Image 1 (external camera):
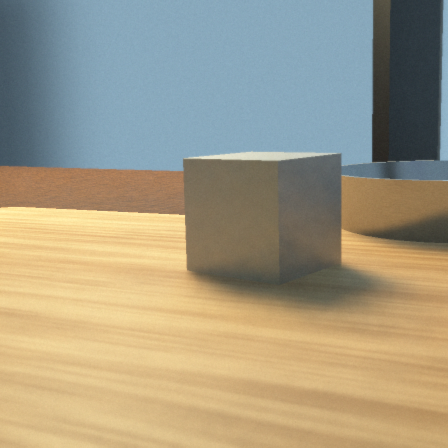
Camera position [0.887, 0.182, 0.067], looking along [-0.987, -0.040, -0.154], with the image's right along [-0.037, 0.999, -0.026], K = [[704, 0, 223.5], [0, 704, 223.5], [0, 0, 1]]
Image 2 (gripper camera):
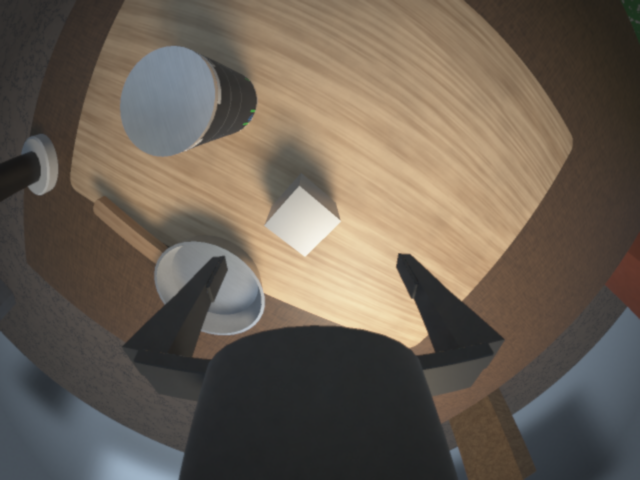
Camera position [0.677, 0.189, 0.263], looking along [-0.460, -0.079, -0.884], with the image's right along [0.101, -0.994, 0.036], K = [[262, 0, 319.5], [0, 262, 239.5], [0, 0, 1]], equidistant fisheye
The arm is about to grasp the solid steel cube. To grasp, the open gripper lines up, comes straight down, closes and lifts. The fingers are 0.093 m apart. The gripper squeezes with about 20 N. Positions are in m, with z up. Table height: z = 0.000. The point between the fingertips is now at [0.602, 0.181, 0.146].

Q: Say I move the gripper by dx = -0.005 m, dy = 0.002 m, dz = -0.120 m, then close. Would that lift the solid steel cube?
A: No.

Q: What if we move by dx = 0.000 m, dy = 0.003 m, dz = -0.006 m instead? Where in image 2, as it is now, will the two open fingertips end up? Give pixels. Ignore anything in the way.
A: [225, 256] and [389, 254]

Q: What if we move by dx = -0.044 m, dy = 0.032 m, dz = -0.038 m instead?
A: [205, 279] and [326, 279]
